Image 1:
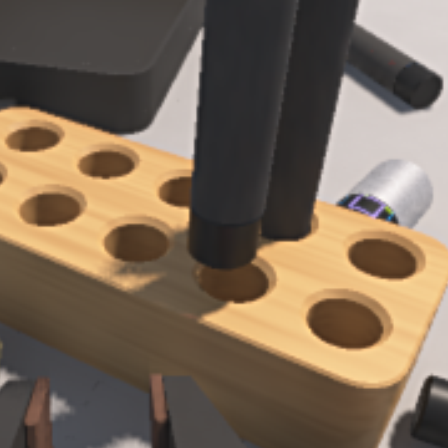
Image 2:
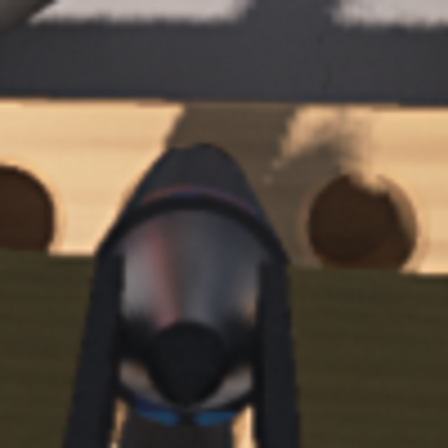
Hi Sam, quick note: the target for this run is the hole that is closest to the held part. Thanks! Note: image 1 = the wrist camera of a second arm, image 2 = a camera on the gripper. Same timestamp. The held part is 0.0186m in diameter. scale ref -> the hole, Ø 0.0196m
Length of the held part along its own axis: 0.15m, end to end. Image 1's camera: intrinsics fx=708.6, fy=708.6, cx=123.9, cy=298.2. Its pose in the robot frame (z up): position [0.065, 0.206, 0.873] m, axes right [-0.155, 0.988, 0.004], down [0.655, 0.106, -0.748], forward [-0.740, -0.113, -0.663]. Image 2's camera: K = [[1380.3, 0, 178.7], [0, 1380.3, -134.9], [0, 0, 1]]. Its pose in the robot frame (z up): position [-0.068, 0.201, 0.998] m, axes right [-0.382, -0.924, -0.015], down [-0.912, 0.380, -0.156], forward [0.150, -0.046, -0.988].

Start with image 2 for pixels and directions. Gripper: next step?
Move the held part 2.3 mm left and 5.6 mm down in the image. Then push it straight in.
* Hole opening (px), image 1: (234, 275)
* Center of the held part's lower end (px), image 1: (221, 250)
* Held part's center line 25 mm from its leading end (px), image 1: (231, 167)
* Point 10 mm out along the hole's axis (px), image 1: (238, 246)
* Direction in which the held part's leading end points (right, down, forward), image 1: [0.00, 0.75, 0.67]
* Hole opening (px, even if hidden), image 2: (181, 225)
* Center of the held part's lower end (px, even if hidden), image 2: (194, 197)
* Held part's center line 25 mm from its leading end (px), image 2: (194, 210)
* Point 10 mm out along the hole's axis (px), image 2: (181, 231)
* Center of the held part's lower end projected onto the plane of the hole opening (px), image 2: (195, 192)
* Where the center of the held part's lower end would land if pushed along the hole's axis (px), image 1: (217, 283)
